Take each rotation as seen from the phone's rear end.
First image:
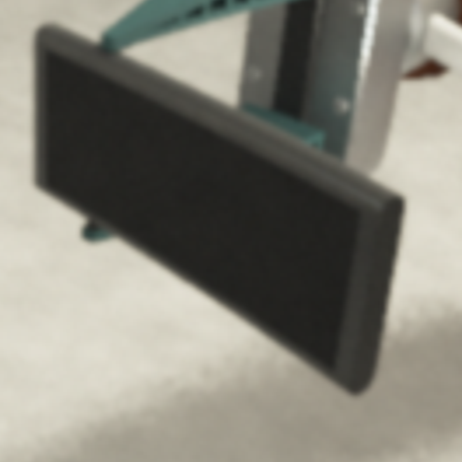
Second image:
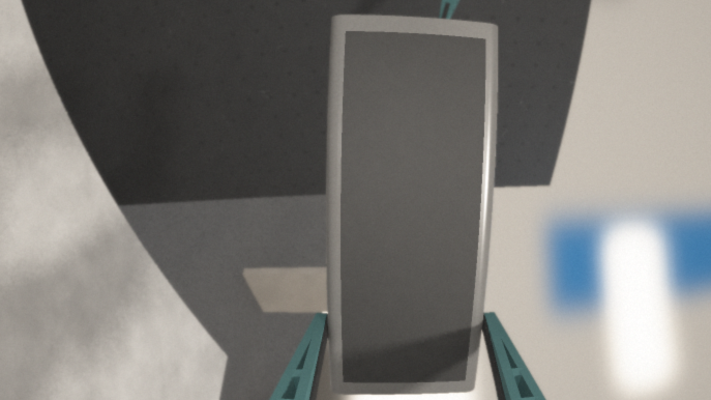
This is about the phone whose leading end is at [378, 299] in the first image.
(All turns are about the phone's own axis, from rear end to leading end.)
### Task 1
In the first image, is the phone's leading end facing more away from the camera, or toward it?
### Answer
Toward

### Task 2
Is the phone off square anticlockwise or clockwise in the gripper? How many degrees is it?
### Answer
Clockwise, 4°
